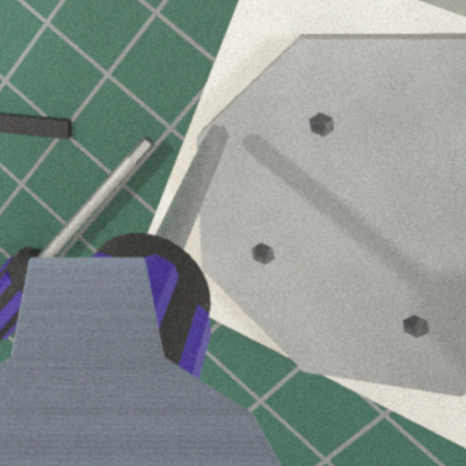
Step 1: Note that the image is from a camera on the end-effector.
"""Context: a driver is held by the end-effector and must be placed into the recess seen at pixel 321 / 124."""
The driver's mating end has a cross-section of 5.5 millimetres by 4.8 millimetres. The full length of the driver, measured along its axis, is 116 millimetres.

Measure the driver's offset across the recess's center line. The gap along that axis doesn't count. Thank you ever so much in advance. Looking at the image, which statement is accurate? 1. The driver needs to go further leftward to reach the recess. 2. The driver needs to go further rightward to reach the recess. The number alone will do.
2
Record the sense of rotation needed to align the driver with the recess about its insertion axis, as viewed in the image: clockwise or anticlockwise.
clockwise
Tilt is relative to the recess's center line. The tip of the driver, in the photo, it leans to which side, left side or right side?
left
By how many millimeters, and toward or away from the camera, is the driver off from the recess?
7.9 mm away from the camera.
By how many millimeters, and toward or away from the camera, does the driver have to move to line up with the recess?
7.9 mm toward the camera.
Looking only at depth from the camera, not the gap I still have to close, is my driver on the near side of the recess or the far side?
It's on the far side.
